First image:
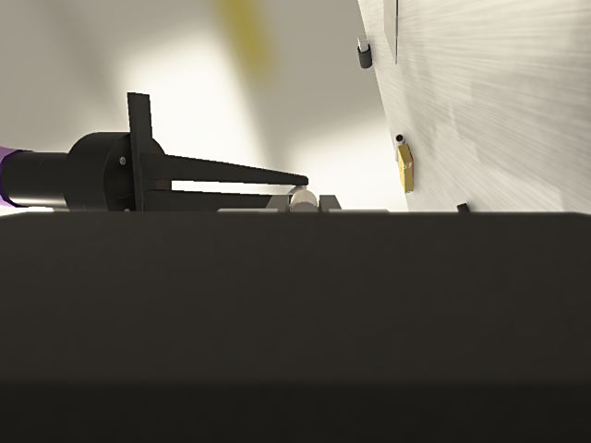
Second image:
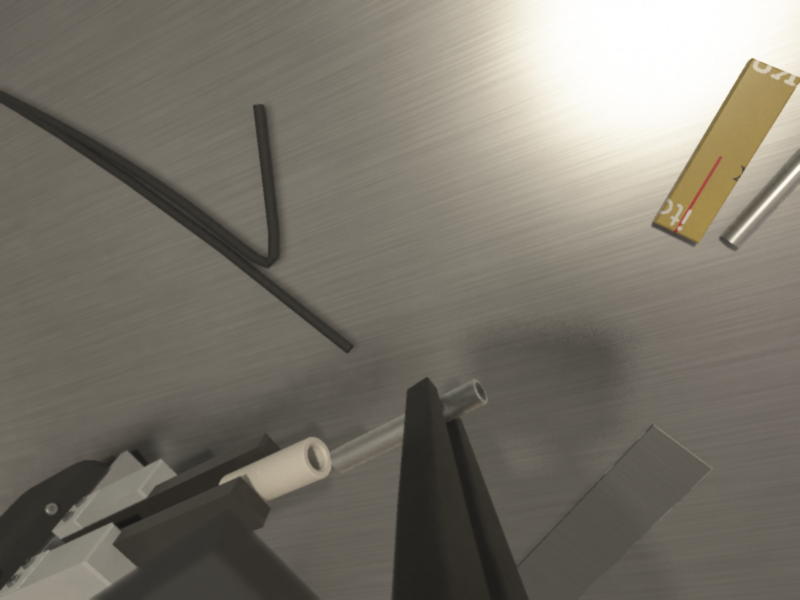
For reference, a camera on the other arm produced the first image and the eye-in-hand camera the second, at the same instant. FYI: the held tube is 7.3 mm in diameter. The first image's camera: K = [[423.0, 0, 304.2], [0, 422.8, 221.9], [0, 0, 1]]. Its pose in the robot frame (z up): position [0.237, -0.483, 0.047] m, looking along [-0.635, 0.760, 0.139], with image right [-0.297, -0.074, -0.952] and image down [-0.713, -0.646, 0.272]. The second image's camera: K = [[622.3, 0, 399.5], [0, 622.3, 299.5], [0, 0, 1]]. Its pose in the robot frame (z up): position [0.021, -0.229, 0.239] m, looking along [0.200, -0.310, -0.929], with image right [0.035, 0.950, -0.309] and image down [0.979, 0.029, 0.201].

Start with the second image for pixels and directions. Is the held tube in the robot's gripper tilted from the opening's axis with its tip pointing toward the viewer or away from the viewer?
Toward

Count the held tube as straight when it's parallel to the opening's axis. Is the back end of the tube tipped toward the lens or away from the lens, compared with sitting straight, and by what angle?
Away from the lens, 6°
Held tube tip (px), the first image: [290, 199]
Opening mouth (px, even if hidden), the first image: [304, 202]
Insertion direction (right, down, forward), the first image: [0.00, 0.20, -0.98]
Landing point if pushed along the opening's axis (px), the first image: [289, 203]
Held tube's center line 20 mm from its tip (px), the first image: [295, 194]
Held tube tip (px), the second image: [338, 461]
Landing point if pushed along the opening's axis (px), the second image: [309, 473]

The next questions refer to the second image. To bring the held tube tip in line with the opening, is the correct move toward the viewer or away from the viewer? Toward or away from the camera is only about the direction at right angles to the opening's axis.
Away
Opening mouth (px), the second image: [317, 456]
